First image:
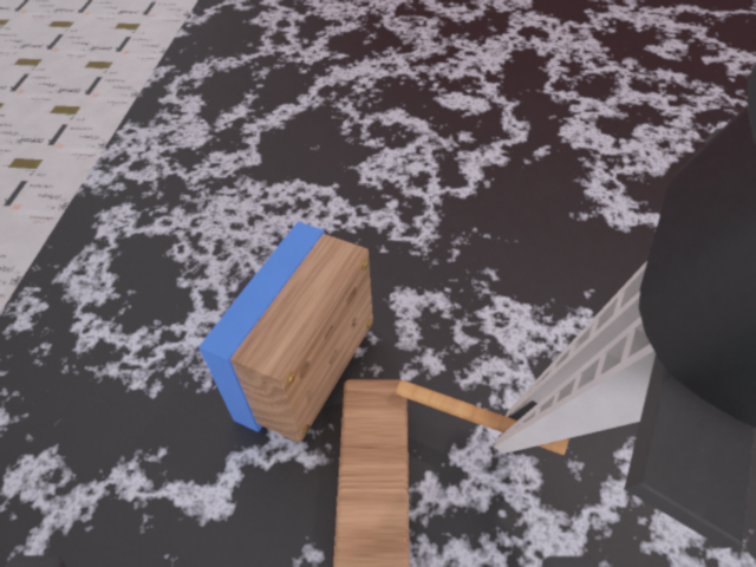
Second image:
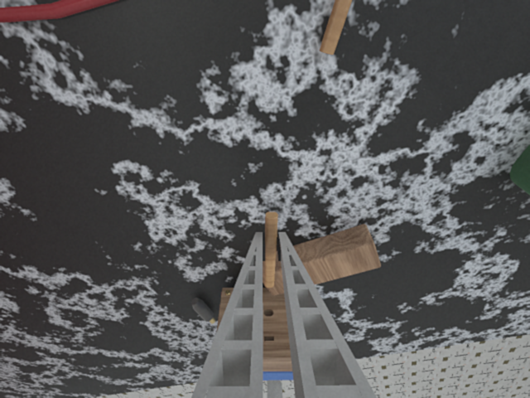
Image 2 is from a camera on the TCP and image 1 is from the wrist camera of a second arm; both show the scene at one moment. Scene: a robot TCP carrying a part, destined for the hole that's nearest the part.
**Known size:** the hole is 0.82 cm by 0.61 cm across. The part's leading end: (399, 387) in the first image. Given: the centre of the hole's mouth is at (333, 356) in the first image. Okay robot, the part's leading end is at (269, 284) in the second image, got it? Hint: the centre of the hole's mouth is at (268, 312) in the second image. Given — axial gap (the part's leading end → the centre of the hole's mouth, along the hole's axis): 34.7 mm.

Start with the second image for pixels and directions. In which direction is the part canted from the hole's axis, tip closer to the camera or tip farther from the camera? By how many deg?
Farther, 5°
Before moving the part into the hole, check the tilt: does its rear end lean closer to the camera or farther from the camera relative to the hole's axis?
Closer
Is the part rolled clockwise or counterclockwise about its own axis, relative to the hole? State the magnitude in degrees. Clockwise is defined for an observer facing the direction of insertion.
Can't tell exactly from this view: probably between 5° clockwise and 24° counterclockwise. A closer look or another angle would help.
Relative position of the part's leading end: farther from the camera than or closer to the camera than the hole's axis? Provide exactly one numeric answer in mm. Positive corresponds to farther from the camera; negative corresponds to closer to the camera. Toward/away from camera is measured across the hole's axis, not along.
3.0
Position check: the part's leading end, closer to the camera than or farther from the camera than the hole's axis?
Farther
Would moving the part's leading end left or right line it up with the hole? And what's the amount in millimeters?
Right, 0.1 mm
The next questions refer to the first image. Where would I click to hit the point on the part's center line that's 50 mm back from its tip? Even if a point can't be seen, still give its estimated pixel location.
(503, 424)
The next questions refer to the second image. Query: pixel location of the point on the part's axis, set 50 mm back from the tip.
(270, 244)
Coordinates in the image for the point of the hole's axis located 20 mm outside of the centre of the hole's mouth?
(269, 299)
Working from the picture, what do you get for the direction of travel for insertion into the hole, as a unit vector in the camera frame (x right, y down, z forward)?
[-0.01, 0.79, 0.62]
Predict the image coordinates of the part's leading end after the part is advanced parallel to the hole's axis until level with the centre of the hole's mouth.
(268, 309)
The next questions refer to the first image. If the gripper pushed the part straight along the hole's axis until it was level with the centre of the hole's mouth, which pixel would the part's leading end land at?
(333, 359)
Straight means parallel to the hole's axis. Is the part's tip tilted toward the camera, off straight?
No.
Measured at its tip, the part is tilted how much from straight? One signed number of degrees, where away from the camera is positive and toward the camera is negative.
+5°
